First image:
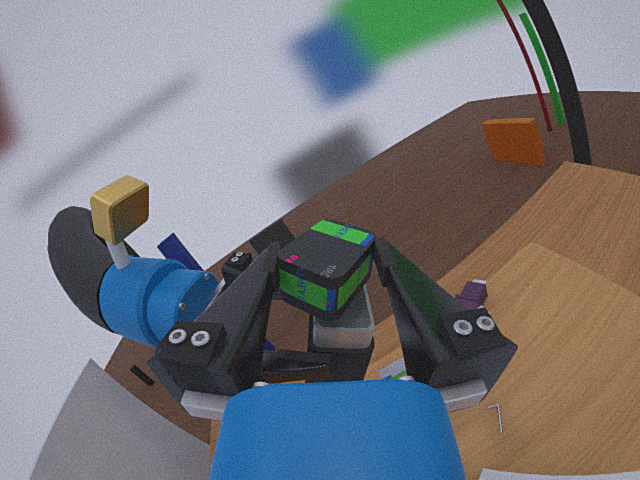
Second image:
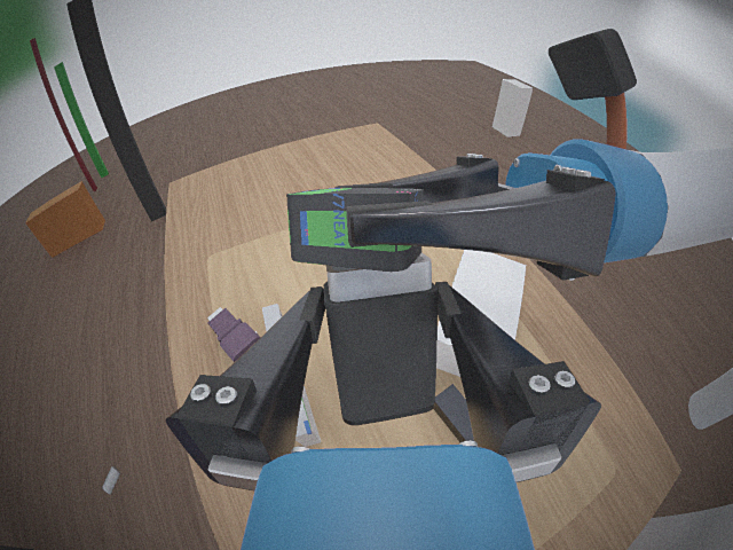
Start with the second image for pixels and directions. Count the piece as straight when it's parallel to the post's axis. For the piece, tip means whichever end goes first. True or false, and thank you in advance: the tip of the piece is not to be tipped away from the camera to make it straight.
True
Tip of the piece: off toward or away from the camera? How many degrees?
Away, 2°
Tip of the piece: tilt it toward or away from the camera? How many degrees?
Toward, 2°
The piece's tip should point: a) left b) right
b
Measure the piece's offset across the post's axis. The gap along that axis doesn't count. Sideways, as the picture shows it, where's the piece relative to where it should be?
Too far left
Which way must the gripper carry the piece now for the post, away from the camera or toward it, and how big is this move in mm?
Away from the camera, 9.6 mm.
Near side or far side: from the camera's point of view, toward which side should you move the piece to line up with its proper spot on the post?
Far side
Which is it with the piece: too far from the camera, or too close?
Too close to the camera, 9.6 mm.
